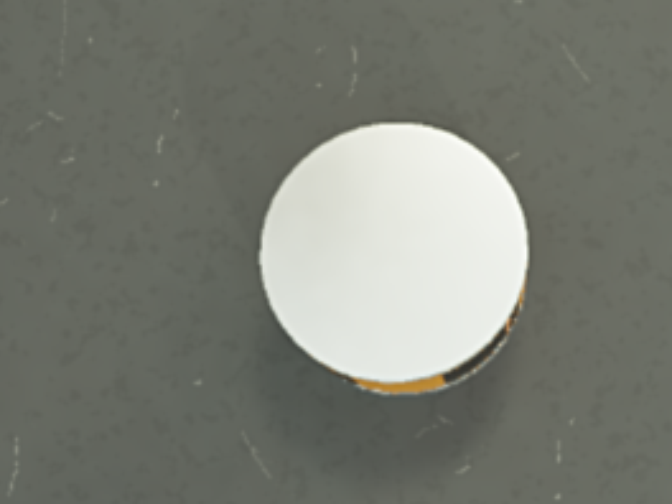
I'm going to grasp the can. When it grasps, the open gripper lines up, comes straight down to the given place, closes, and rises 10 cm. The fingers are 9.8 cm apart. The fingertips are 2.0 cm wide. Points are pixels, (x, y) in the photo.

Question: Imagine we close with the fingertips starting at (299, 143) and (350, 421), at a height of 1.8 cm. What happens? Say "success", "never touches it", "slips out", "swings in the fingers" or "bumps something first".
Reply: success
